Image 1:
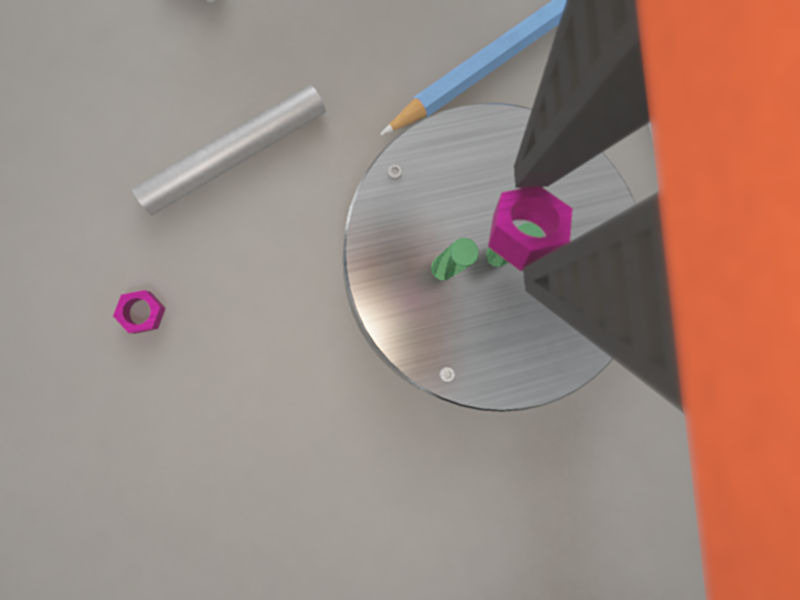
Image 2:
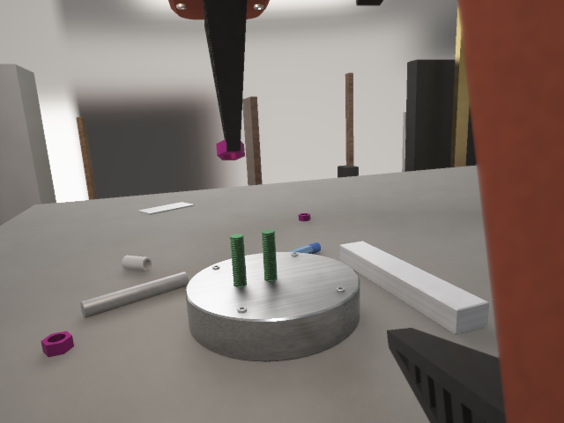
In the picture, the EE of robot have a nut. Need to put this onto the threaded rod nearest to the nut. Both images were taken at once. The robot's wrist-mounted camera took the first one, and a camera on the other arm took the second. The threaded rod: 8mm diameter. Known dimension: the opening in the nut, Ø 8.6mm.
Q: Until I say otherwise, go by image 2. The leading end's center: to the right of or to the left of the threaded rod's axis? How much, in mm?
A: right, 0.3 mm

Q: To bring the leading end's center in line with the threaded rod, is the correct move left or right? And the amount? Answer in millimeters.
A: left, 0.3 mm

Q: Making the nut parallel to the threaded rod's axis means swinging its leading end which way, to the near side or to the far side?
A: far side

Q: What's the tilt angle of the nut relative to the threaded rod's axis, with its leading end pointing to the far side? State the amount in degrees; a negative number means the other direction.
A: -24

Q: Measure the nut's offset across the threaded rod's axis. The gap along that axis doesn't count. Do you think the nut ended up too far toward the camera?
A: Yes
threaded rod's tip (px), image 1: [464, 251]
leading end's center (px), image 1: [524, 239]
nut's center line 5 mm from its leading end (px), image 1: [532, 222]
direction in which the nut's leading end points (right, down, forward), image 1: [-0.08, 0.48, 0.87]
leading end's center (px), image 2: [231, 156]
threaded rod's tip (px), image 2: [236, 235]
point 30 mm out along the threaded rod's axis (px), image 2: [232, 182]
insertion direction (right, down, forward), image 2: [0.04, 0.97, 0.22]
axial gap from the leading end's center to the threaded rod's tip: 44.4 mm
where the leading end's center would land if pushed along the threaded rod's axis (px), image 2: [237, 238]
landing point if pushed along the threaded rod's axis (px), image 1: [466, 273]
